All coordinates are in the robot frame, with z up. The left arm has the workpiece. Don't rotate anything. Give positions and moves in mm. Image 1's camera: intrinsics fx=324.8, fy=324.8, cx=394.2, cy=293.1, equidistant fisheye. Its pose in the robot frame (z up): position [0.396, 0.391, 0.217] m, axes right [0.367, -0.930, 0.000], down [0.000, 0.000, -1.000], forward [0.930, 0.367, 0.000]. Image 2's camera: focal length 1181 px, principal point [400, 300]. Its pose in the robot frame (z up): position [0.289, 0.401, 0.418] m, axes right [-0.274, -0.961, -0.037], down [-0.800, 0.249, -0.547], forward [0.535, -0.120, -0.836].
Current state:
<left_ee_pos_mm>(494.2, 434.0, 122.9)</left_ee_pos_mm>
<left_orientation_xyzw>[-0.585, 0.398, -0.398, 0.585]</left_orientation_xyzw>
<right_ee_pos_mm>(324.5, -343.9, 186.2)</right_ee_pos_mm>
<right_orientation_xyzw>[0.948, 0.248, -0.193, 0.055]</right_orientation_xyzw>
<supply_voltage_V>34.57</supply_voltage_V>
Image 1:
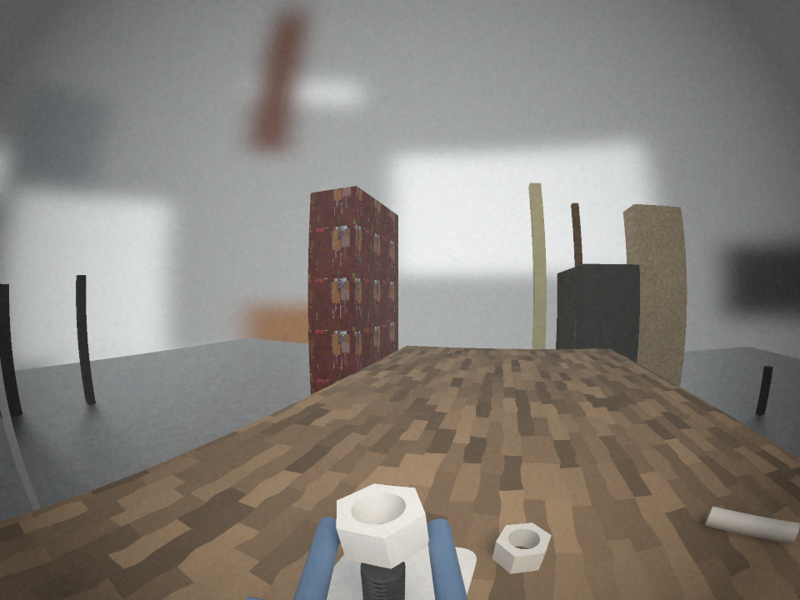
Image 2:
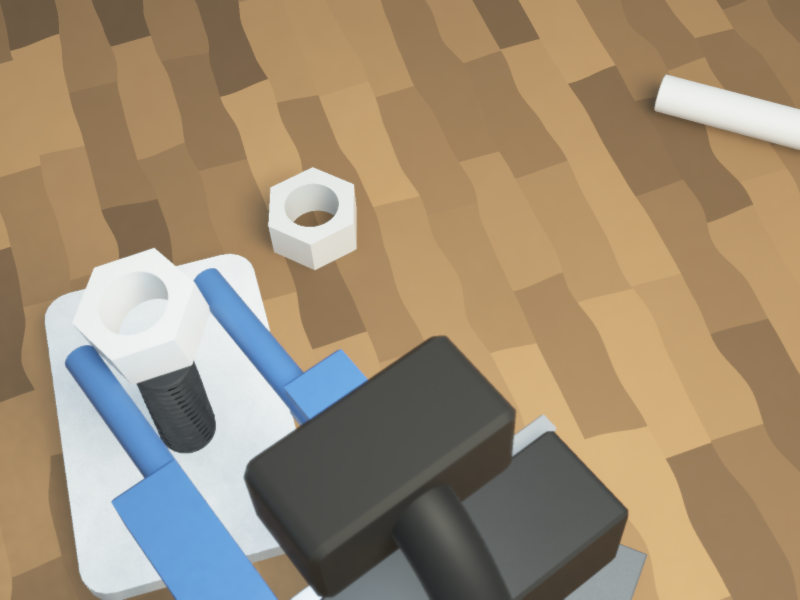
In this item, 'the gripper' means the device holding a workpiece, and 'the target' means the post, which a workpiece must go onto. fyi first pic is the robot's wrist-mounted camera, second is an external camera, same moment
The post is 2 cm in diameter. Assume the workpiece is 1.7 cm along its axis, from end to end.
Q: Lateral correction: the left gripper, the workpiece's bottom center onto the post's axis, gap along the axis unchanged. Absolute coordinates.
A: (494.3, 435.3, 122.9)
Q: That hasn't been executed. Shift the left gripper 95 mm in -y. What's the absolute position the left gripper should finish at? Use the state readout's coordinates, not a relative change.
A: (494.2, 339.0, 122.9)
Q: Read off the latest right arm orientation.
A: [0.948, 0.248, -0.193, 0.055]
